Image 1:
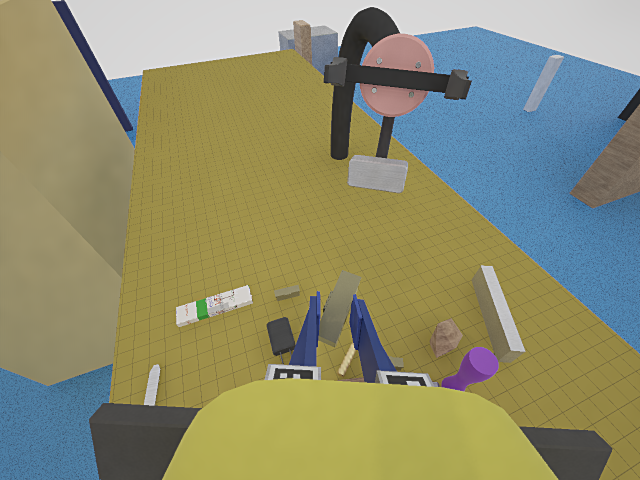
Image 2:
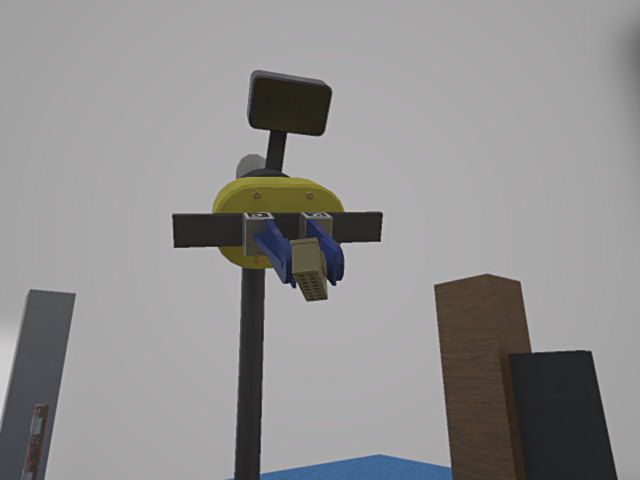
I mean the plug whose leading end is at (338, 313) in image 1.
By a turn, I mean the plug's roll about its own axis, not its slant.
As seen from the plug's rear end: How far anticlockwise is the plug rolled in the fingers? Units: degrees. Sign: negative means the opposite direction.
-21
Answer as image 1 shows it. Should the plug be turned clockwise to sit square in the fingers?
no
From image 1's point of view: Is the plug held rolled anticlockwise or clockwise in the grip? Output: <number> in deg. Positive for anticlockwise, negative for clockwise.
-21
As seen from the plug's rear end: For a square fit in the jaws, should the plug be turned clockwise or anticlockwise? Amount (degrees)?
anticlockwise, 21 degrees
